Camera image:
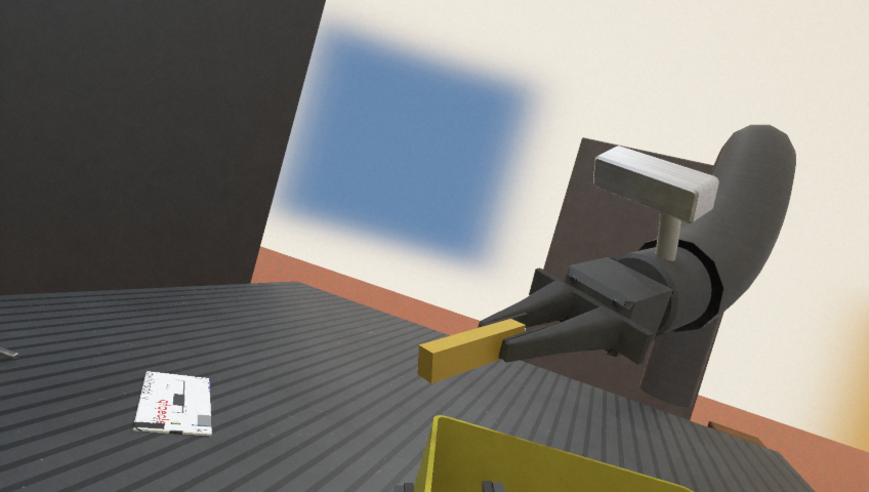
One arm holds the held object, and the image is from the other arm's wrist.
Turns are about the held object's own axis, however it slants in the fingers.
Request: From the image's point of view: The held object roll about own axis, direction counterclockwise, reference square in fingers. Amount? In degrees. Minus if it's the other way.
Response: +11
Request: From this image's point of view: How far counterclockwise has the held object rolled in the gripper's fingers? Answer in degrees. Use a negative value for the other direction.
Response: +11
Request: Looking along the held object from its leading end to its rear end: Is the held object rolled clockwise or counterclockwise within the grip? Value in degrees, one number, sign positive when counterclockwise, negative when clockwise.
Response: +11
